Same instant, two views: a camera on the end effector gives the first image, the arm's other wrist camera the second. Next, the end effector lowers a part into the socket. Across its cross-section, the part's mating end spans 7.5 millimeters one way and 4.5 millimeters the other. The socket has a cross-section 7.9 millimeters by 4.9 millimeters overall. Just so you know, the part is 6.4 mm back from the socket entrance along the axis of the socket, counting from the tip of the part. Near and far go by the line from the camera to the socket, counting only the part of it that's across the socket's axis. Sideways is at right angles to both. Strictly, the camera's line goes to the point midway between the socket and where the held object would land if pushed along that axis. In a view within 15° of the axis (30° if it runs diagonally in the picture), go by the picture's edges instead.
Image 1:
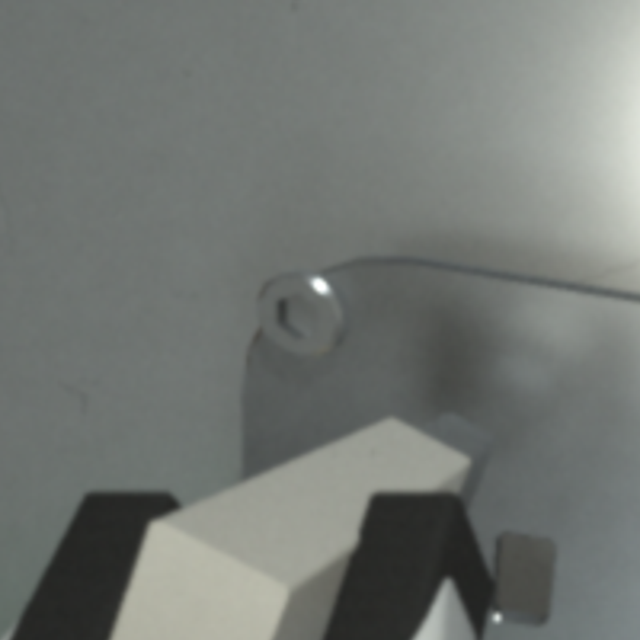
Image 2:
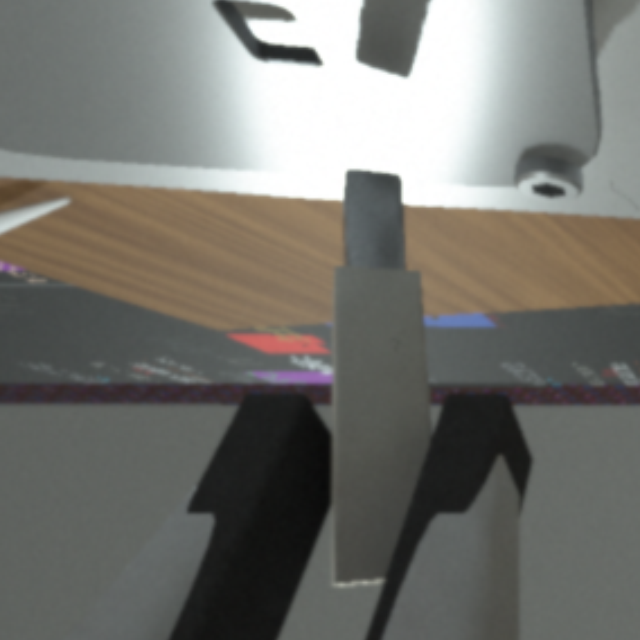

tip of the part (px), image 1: (457, 463)
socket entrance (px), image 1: (522, 579)
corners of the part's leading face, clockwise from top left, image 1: (448, 408), (501, 437), (466, 517), (413, 490)
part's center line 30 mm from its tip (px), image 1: (235, 615)
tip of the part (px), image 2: (371, 187)
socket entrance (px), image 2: (271, 35)
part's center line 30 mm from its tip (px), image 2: (382, 528)
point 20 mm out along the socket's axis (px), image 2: (246, 291)
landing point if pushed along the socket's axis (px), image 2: (377, 118)
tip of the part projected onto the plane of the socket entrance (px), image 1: (481, 440)
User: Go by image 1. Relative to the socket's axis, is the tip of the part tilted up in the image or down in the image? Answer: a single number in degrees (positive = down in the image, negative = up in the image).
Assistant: +1.1
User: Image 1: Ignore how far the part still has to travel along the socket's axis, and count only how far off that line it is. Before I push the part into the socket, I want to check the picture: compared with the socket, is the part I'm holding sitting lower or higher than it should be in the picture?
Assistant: higher
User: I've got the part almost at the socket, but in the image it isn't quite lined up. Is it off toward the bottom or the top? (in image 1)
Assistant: top
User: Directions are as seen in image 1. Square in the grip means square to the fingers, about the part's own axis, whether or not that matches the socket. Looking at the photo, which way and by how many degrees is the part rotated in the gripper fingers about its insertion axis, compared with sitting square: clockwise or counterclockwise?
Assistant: clockwise, 28.4°
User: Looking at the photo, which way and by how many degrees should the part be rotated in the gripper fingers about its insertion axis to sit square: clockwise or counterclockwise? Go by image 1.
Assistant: counterclockwise, 28.4°
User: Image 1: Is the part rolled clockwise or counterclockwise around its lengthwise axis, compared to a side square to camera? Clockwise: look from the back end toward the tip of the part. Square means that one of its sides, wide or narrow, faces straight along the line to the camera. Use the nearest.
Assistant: counterclockwise
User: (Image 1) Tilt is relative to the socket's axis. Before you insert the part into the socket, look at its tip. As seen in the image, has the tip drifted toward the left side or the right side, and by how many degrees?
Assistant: The right side, 5.5 degrees
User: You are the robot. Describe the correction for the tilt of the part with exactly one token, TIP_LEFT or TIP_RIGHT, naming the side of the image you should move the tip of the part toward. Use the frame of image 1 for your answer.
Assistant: TIP_LEFT
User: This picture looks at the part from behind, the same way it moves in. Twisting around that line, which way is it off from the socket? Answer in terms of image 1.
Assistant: Clockwise.
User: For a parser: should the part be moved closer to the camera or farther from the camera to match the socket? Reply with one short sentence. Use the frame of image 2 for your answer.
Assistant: It should be moved closer to the camera.
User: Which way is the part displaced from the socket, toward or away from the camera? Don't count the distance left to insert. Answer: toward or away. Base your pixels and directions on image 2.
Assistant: away
